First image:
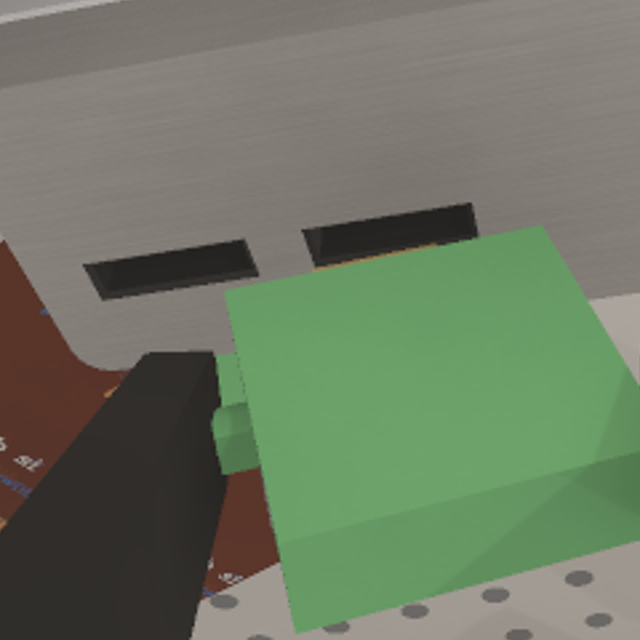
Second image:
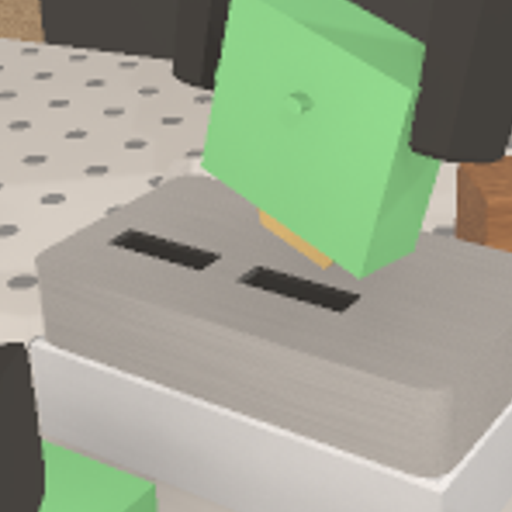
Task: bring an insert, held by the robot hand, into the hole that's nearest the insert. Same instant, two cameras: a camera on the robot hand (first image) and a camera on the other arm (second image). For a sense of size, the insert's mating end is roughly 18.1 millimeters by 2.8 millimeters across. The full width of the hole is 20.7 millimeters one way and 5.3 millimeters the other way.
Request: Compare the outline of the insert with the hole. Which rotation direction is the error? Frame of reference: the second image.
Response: Clockwise

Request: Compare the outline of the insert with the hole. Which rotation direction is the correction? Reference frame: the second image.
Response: Counterclockwise

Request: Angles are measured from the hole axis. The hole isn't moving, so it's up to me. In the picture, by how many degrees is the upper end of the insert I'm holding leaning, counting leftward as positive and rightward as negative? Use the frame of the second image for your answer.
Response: -12.6°

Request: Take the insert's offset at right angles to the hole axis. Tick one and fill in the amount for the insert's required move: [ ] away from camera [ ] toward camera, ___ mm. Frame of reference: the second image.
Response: Toward camera, 2.7 mm

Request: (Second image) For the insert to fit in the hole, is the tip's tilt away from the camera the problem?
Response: Yes
